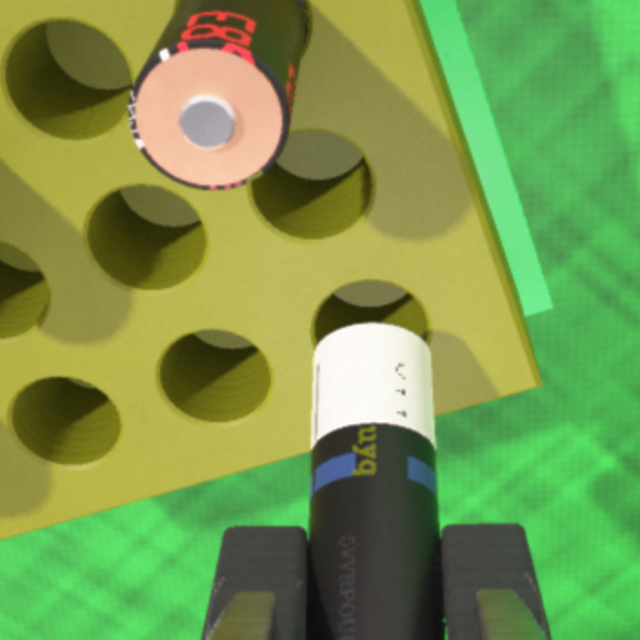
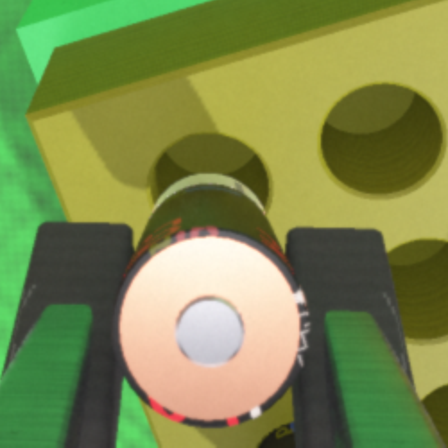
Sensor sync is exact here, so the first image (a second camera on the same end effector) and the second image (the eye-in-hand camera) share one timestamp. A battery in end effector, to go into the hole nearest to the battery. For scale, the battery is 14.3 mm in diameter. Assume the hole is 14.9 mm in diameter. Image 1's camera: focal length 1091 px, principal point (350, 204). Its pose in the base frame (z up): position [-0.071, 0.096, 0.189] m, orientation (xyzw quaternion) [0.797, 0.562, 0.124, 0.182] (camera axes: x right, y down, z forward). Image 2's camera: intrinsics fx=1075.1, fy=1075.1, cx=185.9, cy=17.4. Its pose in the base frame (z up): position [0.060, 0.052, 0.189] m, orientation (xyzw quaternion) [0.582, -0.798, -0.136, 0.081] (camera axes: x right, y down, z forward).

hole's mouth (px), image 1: (371, 332)
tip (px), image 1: (372, 355)
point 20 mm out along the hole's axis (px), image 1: (372, 426)
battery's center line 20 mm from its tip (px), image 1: (373, 505)
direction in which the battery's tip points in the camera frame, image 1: [0.00, -0.73, 0.68]
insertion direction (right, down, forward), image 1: [0.01, -0.43, 0.90]
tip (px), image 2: (208, 234)
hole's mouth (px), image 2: (209, 189)
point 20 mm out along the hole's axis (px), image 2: (208, 276)
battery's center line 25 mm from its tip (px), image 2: (208, 269)
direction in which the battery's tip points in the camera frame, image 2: [0.02, 0.07, 1.00]
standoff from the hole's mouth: 8.1 mm
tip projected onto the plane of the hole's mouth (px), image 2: (208, 201)
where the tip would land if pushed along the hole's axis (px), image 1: (371, 321)
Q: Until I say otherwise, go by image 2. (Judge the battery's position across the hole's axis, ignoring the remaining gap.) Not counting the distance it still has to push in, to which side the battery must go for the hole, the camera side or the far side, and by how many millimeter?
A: To the camera side, 1.7 mm.
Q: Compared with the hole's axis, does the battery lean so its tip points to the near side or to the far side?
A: far side
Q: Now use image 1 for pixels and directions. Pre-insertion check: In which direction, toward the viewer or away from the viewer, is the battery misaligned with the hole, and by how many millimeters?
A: Toward the viewer, 1.7 mm
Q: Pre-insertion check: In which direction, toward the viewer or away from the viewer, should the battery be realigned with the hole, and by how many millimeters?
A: Away from the viewer, 1.7 mm
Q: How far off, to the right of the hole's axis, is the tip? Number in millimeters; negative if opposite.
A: +0.1
